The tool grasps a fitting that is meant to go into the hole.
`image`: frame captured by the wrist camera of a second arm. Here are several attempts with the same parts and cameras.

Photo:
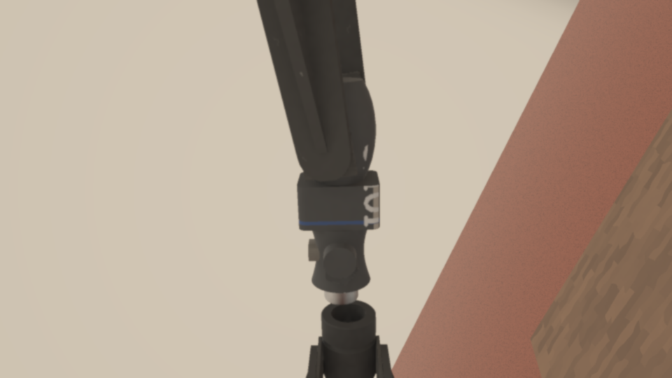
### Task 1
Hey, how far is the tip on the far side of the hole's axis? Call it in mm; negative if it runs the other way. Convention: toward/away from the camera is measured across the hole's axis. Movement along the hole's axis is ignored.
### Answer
+1
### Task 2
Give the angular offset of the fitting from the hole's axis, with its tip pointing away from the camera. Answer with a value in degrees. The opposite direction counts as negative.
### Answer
-1
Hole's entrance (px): [348, 312]
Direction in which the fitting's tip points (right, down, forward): [0.03, 0.95, 0.30]

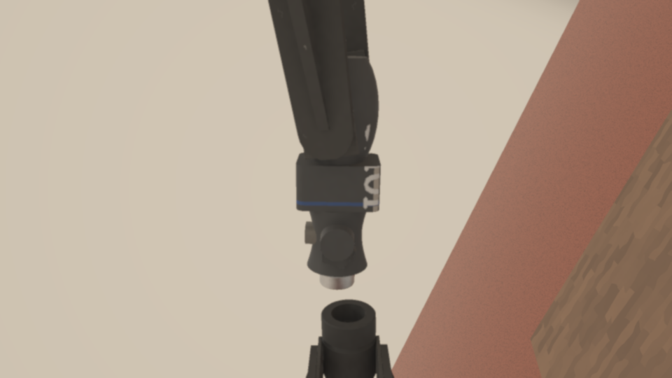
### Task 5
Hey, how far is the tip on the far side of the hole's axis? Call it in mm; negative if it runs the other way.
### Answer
-2
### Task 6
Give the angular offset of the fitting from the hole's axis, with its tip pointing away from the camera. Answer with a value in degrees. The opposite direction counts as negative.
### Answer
-1
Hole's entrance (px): [348, 312]
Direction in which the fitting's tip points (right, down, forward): [-0.01, 0.96, 0.29]

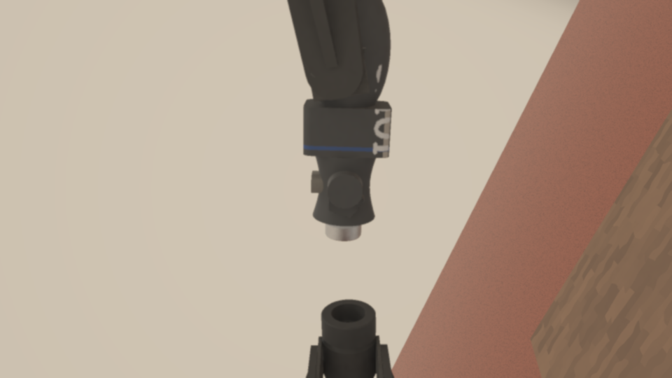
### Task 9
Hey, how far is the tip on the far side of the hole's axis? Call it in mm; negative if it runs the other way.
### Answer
-1
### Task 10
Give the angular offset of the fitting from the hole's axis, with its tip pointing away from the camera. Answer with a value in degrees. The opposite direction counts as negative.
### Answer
-1
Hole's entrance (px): [348, 312]
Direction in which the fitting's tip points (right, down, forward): [-0.03, 0.95, 0.30]

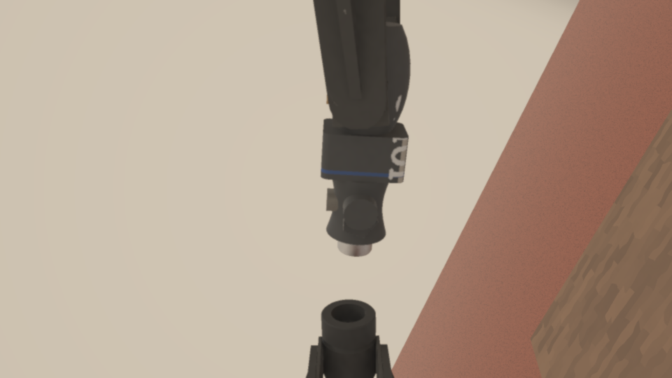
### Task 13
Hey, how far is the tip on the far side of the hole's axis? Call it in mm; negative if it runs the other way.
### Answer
+4
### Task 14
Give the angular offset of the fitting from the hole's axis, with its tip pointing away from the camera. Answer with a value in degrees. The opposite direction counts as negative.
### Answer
+5
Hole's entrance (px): [348, 312]
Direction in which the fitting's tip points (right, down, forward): [-0.06, 0.92, 0.39]

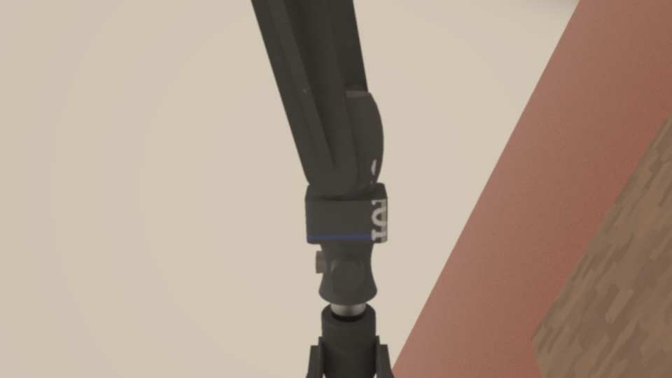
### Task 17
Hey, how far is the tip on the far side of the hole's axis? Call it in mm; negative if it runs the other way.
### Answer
0
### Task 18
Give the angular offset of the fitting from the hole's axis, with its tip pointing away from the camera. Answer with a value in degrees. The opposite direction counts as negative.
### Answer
0
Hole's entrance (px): [348, 312]
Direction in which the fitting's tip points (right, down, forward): [0.02, 0.95, 0.32]

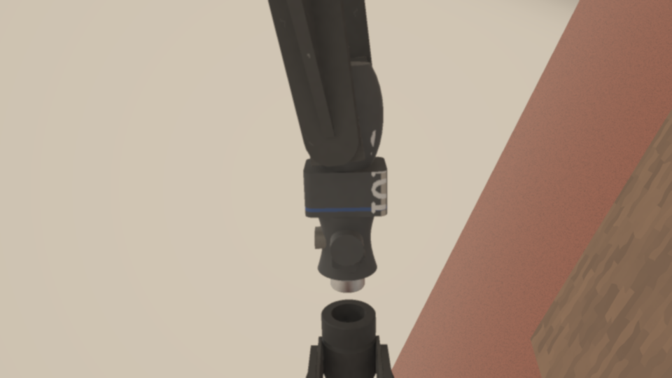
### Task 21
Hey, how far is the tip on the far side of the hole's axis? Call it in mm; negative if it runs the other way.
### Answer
0
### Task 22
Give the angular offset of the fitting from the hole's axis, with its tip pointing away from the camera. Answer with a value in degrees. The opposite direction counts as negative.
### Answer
0
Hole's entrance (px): [348, 312]
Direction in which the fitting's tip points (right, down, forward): [0.03, 0.95, 0.31]

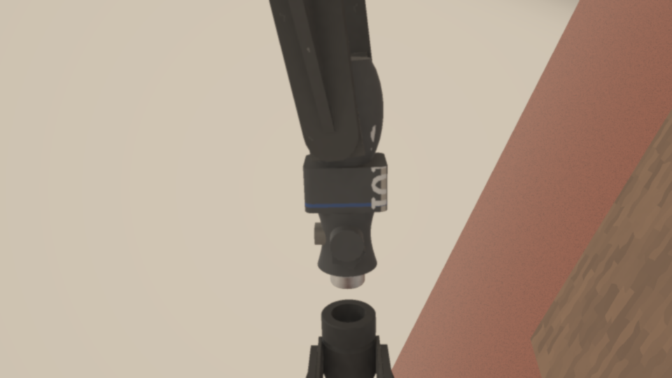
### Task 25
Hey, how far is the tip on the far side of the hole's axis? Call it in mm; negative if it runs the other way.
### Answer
0
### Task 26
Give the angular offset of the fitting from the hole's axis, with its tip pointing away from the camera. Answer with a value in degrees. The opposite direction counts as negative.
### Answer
0
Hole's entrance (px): [348, 312]
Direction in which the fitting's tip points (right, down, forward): [0.03, 0.95, 0.31]

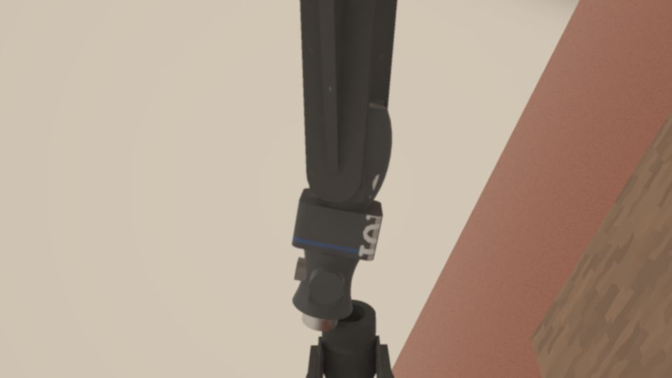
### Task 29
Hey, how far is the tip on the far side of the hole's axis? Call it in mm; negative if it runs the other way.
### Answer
-7
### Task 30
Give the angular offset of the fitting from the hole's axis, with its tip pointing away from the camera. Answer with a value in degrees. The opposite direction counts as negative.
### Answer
-3
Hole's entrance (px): [348, 312]
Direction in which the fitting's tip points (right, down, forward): [-0.18, 0.95, 0.26]
